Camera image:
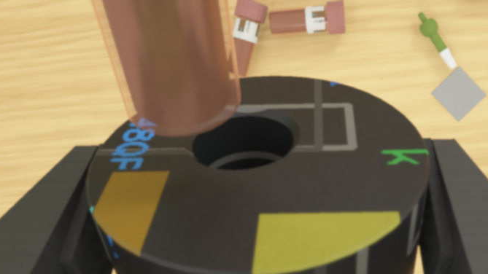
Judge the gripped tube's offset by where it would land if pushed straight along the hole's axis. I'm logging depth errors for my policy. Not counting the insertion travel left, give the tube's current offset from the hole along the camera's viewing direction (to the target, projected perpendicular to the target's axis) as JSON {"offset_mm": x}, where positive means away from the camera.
{"offset_mm": -9.0}
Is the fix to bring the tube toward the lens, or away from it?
Away from the lens, 9.0 mm.
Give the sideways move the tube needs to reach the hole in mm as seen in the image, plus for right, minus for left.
+8.7 mm
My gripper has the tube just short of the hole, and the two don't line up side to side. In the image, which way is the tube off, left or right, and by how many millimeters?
Left, 8.7 mm
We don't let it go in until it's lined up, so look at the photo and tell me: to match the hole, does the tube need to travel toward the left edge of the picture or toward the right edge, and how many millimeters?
Toward the right edge, 8.7 mm
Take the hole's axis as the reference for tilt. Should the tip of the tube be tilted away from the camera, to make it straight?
No
